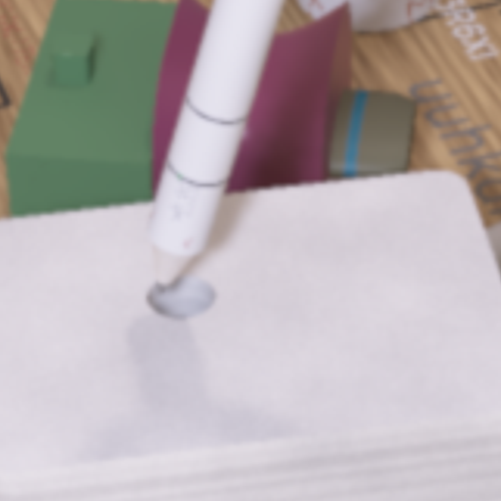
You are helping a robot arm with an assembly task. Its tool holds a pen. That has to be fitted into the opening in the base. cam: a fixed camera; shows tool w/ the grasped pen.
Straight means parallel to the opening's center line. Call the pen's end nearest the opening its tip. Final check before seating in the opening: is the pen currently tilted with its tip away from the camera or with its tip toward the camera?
It is tilted with its tip 1.9° away from the camera.
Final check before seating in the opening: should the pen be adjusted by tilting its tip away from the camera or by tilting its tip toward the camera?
It should be adjusted by tilting its tip 1.9° toward the camera.
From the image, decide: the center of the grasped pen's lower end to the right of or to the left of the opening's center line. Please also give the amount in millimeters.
4 mm left
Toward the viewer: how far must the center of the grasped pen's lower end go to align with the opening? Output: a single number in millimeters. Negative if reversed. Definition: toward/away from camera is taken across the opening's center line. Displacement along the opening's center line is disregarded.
-4
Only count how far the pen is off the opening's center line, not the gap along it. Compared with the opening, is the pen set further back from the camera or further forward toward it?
Further forward
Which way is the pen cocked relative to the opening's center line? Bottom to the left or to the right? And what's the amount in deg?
15.5° left
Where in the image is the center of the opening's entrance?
(181, 296)
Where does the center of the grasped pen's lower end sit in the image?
(159, 292)
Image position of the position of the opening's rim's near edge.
(182, 318)
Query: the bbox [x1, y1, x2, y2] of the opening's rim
[146, 274, 215, 318]
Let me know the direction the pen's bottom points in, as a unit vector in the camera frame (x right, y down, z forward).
[-0.27, 0.69, 0.67]
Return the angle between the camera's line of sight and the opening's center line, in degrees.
51.0
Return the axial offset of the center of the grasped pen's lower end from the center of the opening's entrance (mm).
4
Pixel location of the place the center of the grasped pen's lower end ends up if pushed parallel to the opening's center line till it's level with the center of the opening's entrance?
(160, 312)
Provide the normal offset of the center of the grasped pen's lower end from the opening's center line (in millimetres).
6
